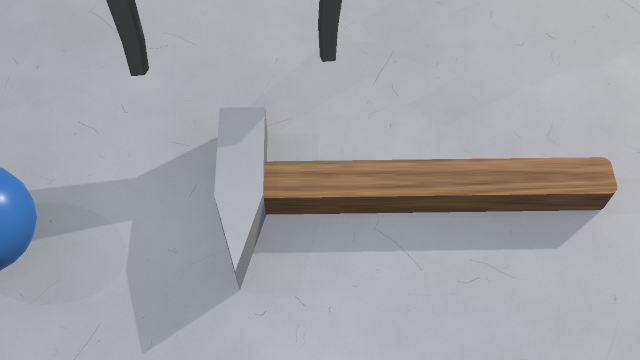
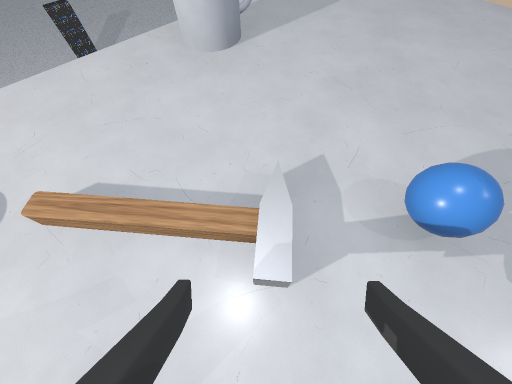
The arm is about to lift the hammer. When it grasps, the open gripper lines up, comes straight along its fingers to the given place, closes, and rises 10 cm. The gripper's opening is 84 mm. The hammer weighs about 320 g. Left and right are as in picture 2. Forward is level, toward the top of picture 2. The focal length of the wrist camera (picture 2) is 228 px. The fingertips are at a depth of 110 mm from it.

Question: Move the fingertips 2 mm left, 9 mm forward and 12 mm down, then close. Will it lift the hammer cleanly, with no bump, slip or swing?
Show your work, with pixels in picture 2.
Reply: Open fingertips: (196, 280) and (349, 282)
Their height above the table: 31 mm
Way in: clear.
Between the pads: nothing. They close 7 mm short of it.
Answer: No

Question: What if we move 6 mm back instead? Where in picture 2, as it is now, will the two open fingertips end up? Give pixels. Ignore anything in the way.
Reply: (189, 308) and (368, 309)

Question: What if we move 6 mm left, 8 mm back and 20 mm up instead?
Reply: (159, 312) and (375, 314)

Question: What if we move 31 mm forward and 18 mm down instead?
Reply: (205, 244) and (341, 245)

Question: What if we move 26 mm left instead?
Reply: (138, 295) and (311, 296)

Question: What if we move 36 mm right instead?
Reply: (266, 295) and (441, 296)

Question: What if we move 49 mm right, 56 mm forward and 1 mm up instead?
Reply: (285, 194) and (425, 195)
